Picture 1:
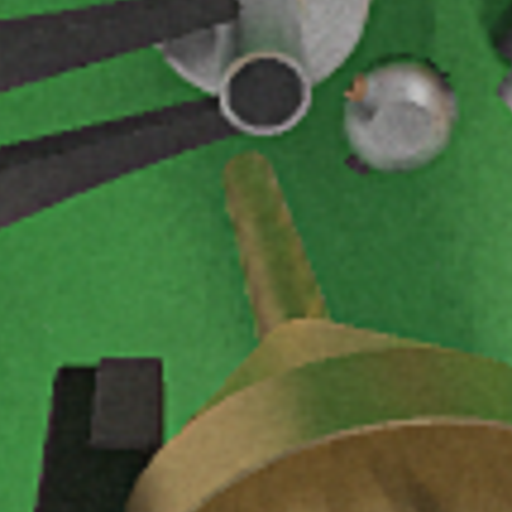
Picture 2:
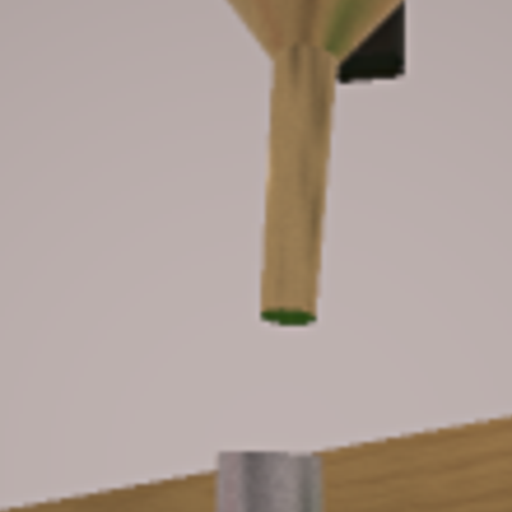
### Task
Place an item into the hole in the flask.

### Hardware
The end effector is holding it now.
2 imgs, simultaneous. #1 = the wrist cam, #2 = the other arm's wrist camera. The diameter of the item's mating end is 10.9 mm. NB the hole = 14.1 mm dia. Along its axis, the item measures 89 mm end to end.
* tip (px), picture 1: [247, 174]
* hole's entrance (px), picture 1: [265, 93]
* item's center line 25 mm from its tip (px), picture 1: [273, 260]
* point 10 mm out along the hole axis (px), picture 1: [267, 121]
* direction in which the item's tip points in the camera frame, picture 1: [-0.13, -0.63, 0.77]
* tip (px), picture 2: [287, 317]
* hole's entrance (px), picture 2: [270, 454]
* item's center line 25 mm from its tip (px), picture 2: [297, 171]
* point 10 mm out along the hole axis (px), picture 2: [272, 391]
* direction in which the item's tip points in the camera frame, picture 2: [-0.07, 0.98, -0.17]
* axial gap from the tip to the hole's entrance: 21.1 mm
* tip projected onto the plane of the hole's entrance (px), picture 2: [283, 453]
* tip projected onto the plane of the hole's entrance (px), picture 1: [243, 112]
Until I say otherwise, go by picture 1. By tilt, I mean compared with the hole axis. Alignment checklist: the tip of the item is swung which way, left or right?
left
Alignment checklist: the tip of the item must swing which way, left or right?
right
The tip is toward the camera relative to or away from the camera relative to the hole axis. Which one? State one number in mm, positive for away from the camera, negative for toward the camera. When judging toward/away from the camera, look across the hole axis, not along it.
3.4
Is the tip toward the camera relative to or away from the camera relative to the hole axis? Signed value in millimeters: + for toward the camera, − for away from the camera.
-3.4
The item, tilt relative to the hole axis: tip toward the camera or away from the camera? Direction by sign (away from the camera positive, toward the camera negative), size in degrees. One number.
0
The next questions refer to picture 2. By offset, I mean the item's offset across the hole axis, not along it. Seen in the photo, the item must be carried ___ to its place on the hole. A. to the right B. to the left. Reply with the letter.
B
